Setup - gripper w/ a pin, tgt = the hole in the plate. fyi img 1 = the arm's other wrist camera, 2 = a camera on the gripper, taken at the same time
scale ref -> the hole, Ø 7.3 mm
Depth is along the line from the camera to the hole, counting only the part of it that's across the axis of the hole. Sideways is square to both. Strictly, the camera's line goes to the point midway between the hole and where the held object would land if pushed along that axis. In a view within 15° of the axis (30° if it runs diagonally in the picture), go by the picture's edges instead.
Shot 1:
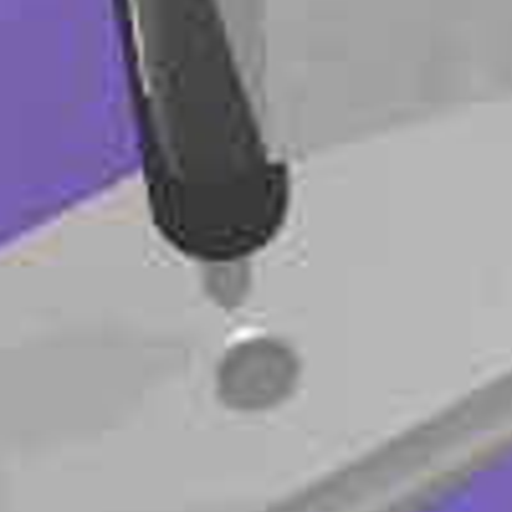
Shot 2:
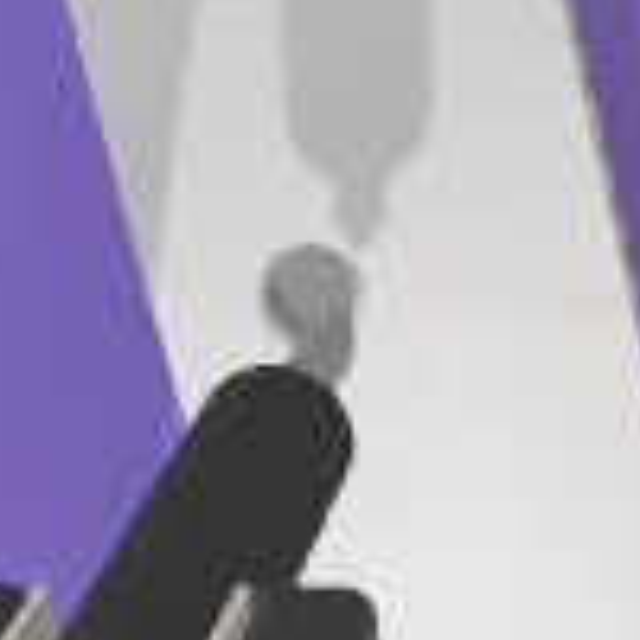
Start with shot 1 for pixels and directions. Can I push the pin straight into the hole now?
Not yet. Swing the pin's tail end 6° left and 6° farther from the camera, pivoting on its tip. Shift the pin 0.0036 m closer to the camera. Then push it straight in.
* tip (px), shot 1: (230, 308)
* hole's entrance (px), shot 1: (254, 368)
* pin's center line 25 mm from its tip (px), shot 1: (218, 196)
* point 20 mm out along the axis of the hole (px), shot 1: (217, 277)
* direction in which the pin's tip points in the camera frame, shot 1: [0.00, 0.47, 0.88]
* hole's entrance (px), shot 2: (311, 297)
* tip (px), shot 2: (345, 313)
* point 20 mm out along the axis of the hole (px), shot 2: (280, 362)
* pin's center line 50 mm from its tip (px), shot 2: (186, 606)
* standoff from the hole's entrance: 0.0068 m
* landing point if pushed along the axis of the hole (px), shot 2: (353, 292)
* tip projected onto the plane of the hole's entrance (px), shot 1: (242, 337)
